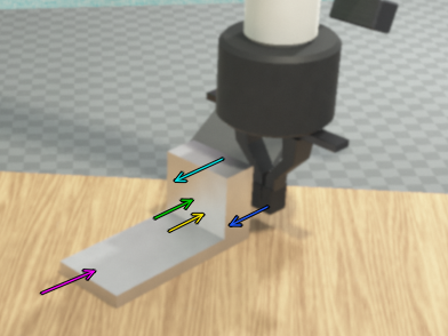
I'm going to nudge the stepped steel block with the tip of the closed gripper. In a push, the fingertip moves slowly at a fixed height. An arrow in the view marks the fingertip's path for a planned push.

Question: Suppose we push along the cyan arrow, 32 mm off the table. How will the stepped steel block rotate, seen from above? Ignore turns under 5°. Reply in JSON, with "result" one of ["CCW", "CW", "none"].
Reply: {"result": "CCW"}

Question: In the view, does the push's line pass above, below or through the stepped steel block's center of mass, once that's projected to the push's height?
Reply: Above it

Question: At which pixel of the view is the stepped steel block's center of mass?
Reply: [182, 219]

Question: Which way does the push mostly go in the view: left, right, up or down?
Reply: left

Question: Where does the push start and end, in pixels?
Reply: From [222, 158] to [175, 180]
